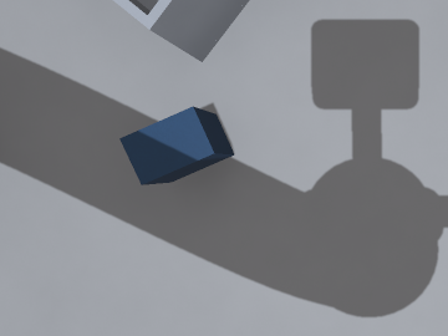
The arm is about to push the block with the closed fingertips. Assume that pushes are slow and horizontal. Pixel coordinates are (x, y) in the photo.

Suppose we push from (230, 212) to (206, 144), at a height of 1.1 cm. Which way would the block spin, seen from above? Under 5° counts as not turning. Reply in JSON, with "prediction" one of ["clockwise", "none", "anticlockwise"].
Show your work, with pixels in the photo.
In the photo, it goes mostly up.
The center of mass is at (181, 147).
The push's line passes right of the center of mass.
Pushing up, right of the center of mass, turns it counterclockwise.
Answer: {"prediction": "anticlockwise"}
